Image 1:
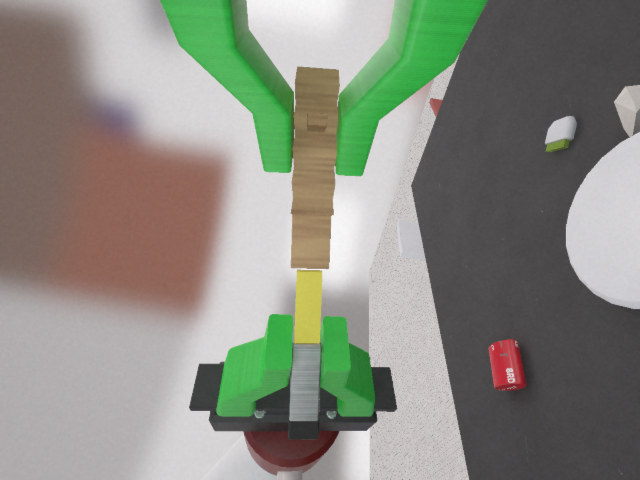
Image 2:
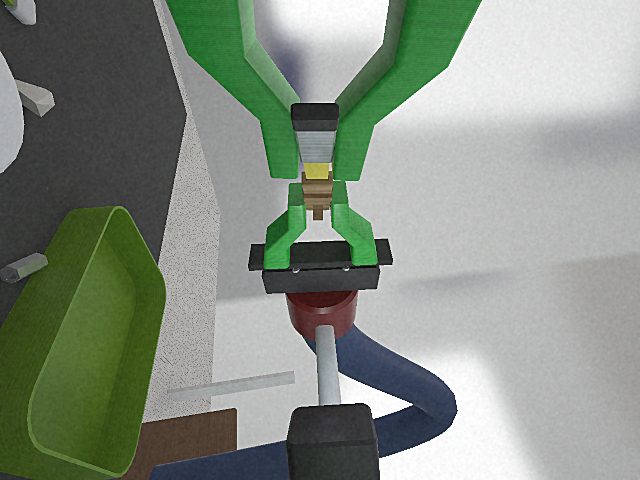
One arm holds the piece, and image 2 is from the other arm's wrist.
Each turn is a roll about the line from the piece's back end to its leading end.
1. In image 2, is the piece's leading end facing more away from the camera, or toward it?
toward
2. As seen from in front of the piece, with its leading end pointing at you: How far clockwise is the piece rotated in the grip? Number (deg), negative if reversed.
2
